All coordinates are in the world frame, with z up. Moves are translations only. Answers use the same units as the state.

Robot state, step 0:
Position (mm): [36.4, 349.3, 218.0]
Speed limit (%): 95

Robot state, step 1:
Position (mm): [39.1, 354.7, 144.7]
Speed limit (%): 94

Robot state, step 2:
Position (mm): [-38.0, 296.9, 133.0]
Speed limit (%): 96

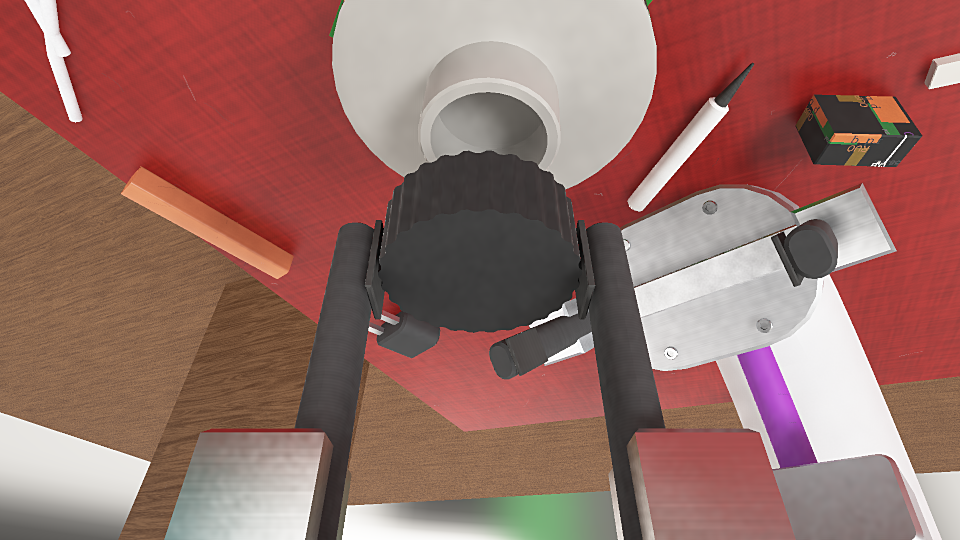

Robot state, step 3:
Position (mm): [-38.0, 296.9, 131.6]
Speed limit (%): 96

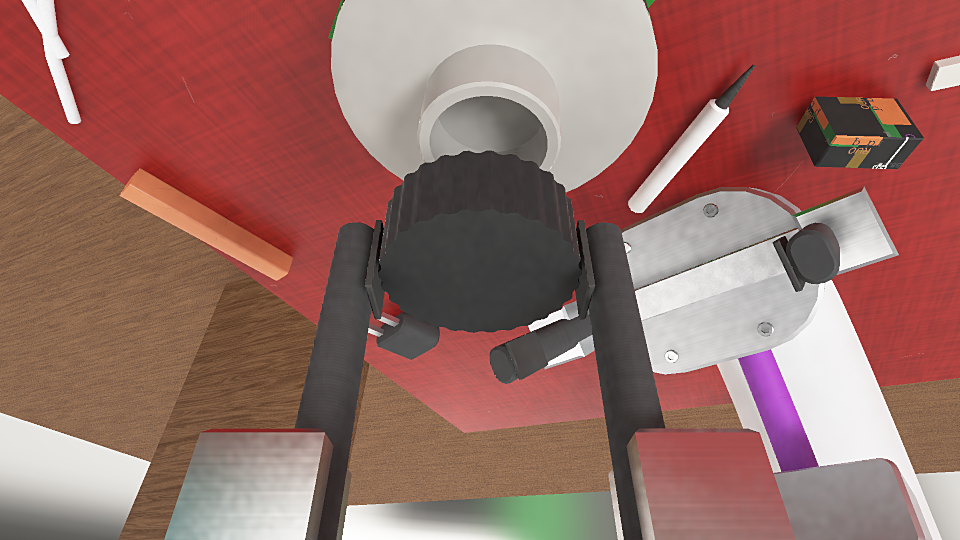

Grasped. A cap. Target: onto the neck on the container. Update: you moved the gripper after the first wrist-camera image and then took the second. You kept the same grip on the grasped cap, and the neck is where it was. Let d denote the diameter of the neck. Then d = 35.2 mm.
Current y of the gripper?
296.9
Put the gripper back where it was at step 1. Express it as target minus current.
[77.1, 57.8, 13.1]
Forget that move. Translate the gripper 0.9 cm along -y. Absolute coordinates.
[-38.0, 287.9, 131.6]
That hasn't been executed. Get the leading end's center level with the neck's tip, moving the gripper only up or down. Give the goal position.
[-38.0, 296.9, 108.9]
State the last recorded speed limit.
96%
